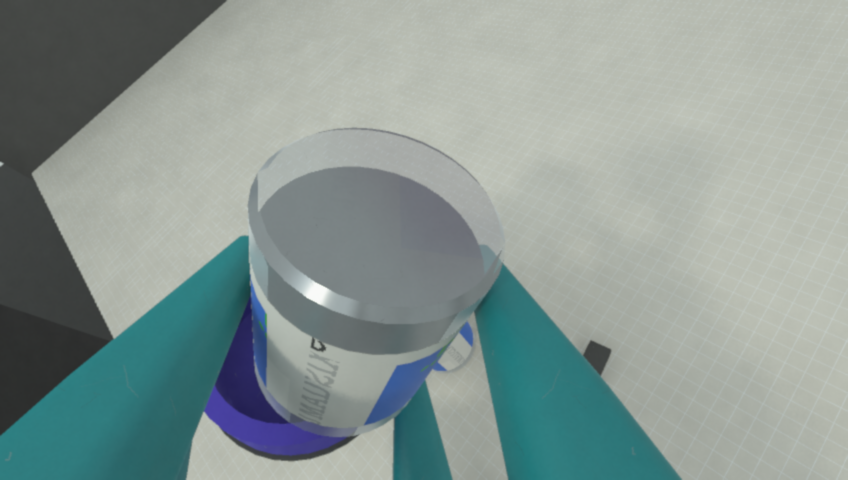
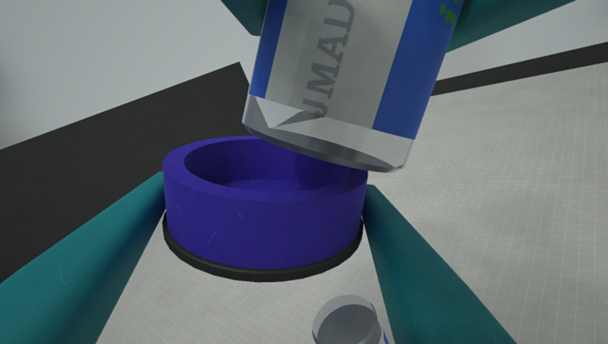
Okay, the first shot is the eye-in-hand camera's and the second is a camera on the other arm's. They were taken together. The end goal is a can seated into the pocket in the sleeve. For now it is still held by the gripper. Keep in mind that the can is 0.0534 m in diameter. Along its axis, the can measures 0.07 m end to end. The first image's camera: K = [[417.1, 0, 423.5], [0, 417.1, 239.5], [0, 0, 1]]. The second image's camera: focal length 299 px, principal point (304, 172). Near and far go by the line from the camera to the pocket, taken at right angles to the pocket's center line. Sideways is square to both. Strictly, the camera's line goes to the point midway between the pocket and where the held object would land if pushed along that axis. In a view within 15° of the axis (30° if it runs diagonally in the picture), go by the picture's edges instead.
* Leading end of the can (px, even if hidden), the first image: (342, 351)
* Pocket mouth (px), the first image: (296, 335)
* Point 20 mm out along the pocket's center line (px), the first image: (286, 311)
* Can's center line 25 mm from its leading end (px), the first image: (354, 312)
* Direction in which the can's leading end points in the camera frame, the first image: [-0.28, 0.63, 0.72]
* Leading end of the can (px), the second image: (321, 147)
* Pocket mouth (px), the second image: (269, 159)
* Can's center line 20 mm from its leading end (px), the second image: (339, 85)
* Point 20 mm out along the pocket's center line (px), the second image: (272, 102)
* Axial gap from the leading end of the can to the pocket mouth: 8 mm
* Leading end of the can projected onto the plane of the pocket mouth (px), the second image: (319, 170)
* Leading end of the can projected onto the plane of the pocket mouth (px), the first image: (343, 359)

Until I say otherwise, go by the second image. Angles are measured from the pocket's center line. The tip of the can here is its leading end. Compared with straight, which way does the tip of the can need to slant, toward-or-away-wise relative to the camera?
Away from the camera

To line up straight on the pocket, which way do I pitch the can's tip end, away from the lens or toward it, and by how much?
Away from the lens, 6.5°

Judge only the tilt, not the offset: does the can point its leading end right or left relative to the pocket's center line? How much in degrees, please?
10.4 degrees left

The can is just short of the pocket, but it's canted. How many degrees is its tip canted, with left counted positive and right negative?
+10.4°

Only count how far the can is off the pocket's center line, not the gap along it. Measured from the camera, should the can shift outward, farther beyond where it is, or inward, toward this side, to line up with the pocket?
Outward

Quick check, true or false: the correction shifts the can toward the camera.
False
